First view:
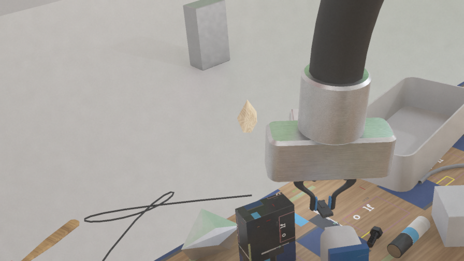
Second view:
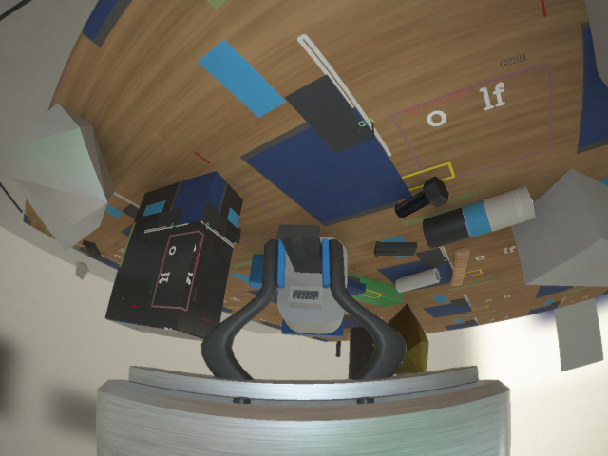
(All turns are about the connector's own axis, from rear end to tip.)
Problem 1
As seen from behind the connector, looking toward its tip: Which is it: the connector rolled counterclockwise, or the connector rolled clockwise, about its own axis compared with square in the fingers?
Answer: Clockwise
